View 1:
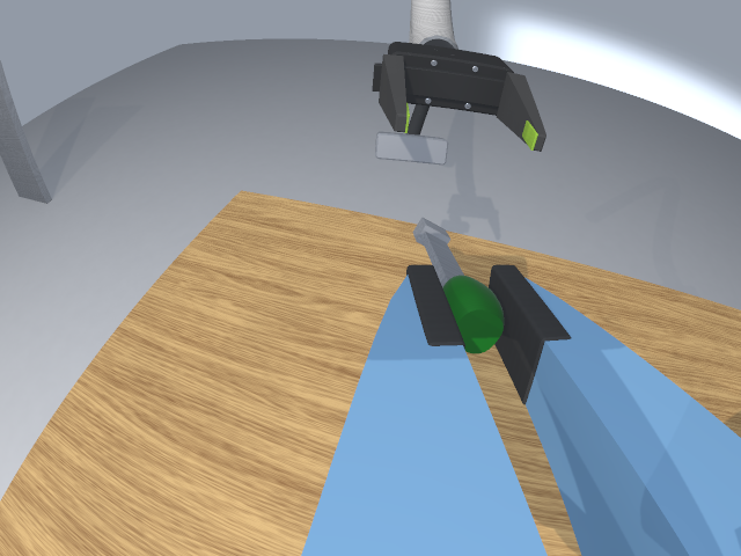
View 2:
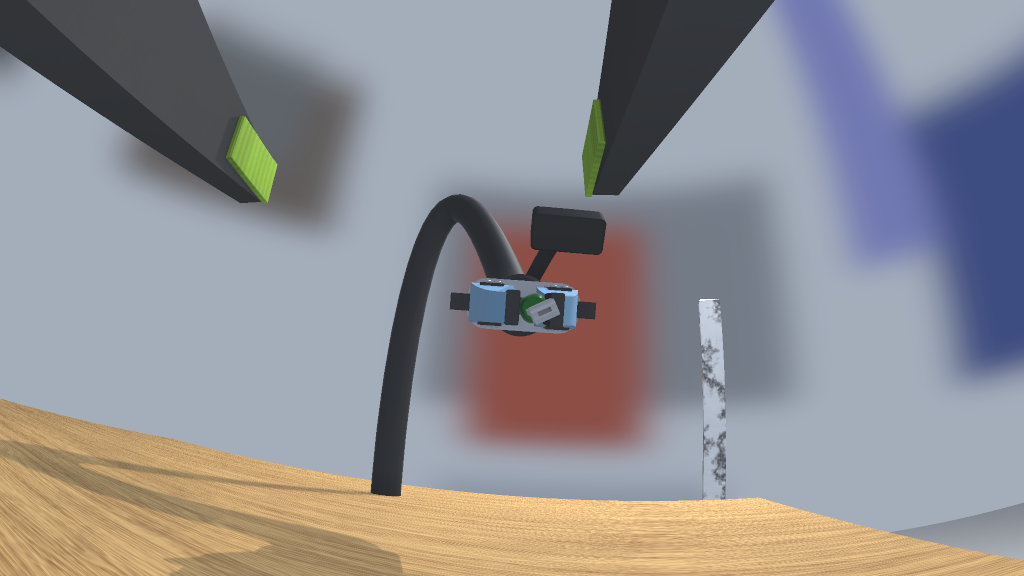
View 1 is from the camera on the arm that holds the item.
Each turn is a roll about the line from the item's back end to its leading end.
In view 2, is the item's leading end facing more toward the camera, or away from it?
Toward
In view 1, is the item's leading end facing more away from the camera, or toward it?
Away
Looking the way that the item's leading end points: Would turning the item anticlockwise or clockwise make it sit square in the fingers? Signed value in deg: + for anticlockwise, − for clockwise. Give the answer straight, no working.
28
